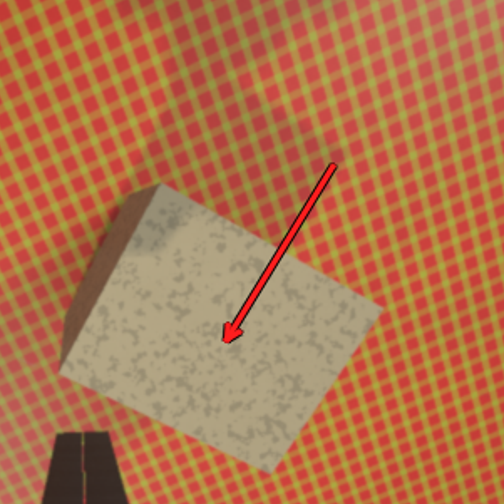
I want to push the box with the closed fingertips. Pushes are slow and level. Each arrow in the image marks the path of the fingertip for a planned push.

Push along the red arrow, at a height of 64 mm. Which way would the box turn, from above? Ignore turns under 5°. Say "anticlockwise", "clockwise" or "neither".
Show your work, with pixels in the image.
The push goes from (333, 166) to (226, 339).
In the image, it goes mostly down.
The center of mass is at (189, 313). Projected to the push's height, it's at (200, 323).
The push's line passes right of the center of mass.
Pushing down, right of the center of mass, turns it clockwise.
Answer: clockwise
